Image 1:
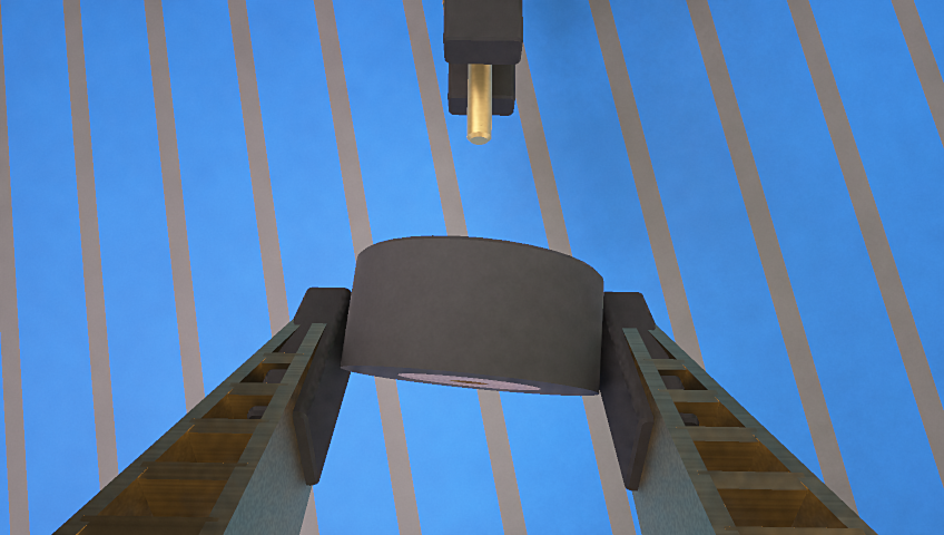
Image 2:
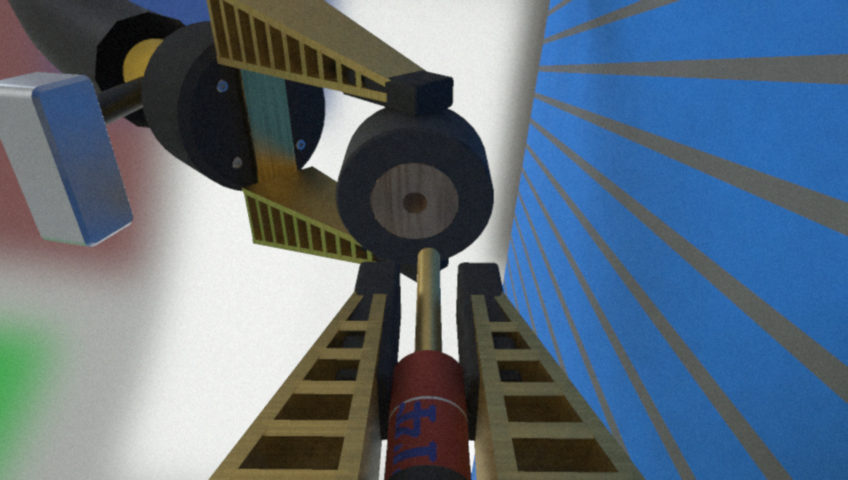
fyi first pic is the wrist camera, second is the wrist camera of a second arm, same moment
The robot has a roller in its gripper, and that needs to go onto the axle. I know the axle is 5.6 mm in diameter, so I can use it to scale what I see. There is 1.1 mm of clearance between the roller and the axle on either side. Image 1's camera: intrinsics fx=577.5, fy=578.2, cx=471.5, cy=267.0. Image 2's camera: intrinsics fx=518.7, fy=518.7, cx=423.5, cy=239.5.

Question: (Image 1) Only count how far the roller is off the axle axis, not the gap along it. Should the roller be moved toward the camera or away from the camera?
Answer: away from the camera
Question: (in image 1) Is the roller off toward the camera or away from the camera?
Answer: toward the camera
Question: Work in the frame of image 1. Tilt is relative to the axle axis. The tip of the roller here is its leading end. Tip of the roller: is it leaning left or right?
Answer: Right.
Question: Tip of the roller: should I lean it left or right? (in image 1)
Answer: Left.
